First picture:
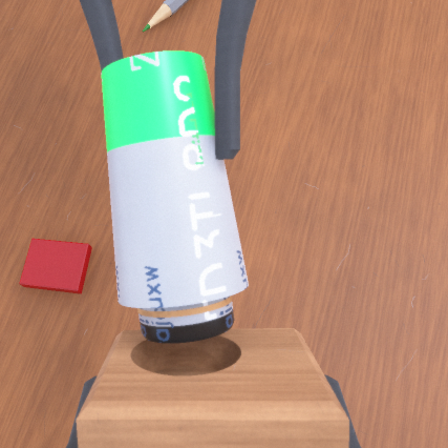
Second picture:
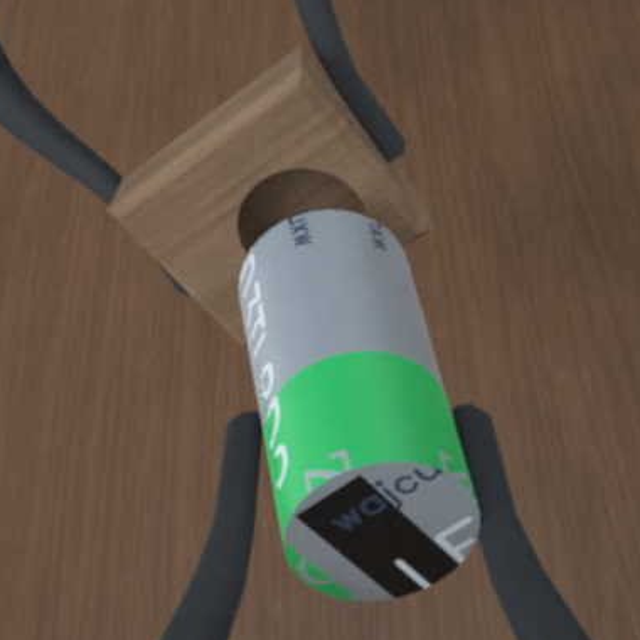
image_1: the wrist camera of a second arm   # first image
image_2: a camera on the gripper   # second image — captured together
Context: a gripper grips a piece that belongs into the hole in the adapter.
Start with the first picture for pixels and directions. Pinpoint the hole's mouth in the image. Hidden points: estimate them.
[185, 351]
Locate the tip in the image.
[188, 329]
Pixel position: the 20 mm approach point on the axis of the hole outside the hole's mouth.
[182, 266]
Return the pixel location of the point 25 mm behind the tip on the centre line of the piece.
[174, 225]
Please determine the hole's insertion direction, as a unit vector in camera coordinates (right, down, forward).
[0.04, 0.99, 0.15]
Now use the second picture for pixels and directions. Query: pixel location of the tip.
[318, 257]
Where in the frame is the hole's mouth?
[302, 227]
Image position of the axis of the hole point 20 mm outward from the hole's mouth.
[299, 287]
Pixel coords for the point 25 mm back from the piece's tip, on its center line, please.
[337, 340]
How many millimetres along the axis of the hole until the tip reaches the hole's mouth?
3 mm
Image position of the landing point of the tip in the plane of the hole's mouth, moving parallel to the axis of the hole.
[318, 248]
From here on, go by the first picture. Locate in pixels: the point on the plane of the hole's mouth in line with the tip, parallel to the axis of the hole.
[188, 342]
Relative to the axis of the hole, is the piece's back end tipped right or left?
Left
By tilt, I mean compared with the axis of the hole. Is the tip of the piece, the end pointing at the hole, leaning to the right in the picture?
Yes
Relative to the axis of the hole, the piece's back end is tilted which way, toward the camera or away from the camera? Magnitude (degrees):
5° away
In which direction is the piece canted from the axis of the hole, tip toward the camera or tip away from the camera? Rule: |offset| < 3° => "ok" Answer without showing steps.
Toward
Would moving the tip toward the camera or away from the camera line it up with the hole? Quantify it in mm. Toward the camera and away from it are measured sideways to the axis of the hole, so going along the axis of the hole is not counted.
6 mm toward
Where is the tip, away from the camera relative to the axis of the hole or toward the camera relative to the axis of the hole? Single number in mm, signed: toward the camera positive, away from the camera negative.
-6
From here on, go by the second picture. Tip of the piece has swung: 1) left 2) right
1
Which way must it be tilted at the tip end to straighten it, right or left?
right
